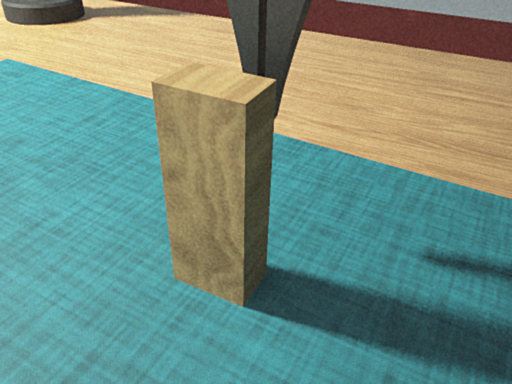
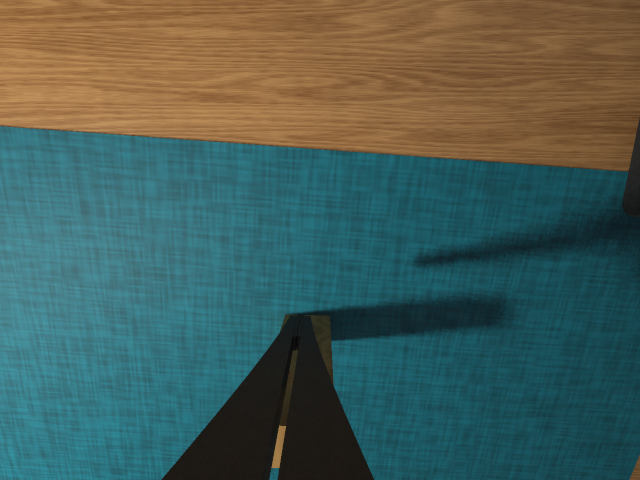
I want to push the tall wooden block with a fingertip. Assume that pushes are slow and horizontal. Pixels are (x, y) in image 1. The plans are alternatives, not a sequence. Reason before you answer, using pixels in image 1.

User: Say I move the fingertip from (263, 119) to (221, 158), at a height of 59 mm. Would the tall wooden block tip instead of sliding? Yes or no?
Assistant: Center of mass: (218, 193)
The push is 59 mm up, and the edge of the base is 11 mm past the center of mass.
Tipping takes table friction over about 0.2, and most tables have more.
Answer: Yes

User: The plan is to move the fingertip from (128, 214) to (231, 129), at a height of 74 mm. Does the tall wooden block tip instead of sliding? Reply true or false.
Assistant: Center of mass: (218, 193)
The push is 74 mm up, and the edge of the base is 12 mm past the center of mass.
Tipping takes table friction over about 0.2, and most tables have more.
Answer: true
